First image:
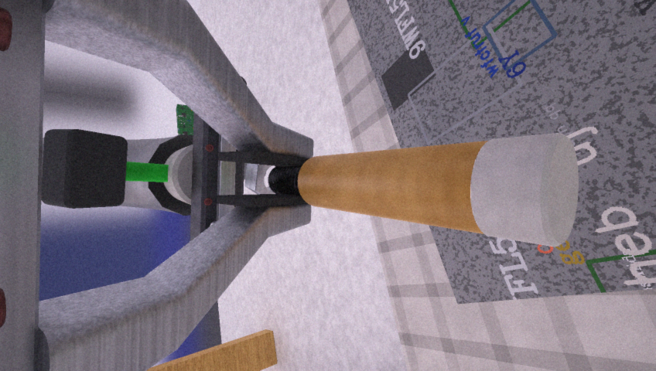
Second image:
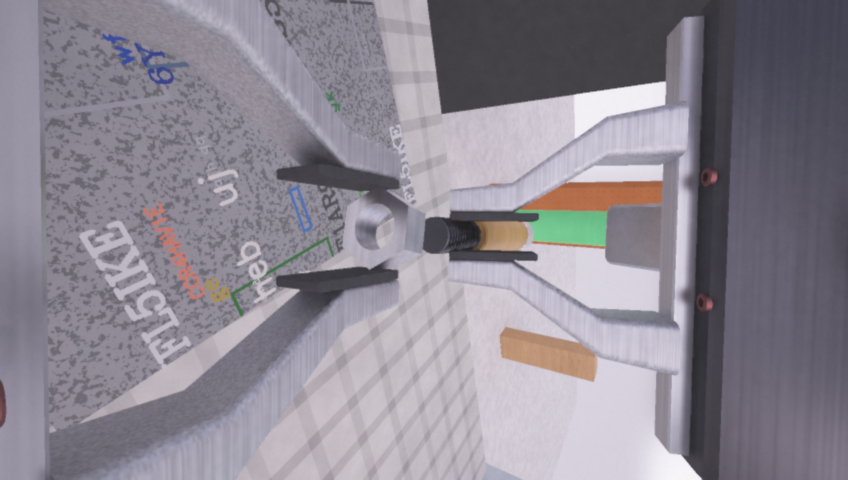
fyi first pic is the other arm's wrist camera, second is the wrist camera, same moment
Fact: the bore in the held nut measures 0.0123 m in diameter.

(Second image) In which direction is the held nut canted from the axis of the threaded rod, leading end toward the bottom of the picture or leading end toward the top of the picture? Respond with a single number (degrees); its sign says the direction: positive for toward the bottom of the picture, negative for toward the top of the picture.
9.3

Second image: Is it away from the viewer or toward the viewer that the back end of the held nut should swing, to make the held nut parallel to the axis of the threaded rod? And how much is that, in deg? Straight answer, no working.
away, 5.3°

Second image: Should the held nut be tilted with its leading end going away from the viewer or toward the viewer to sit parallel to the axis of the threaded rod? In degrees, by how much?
toward, 5.3°

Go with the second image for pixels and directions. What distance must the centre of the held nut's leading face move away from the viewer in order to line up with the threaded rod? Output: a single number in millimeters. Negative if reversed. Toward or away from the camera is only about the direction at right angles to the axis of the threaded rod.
-5

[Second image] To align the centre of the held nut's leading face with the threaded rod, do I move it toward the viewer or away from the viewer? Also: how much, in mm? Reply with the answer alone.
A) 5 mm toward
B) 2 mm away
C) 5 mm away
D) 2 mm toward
A

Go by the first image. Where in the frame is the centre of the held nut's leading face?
(276, 178)

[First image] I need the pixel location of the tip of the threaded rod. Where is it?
(281, 180)

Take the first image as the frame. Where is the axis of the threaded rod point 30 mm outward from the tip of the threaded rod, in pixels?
(251, 179)

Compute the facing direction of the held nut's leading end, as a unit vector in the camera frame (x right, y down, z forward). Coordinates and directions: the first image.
[0.66, 0.20, -0.73]

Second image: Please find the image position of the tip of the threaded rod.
(432, 235)

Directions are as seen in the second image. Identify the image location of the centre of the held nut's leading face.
(394, 233)

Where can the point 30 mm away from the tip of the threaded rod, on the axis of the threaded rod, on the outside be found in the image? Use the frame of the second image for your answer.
(368, 236)

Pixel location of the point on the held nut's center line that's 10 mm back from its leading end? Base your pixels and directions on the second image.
(374, 226)

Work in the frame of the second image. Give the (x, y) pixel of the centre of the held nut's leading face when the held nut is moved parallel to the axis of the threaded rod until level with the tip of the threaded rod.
(419, 233)

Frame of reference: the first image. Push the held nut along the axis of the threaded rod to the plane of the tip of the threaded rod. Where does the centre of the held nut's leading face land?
(292, 178)
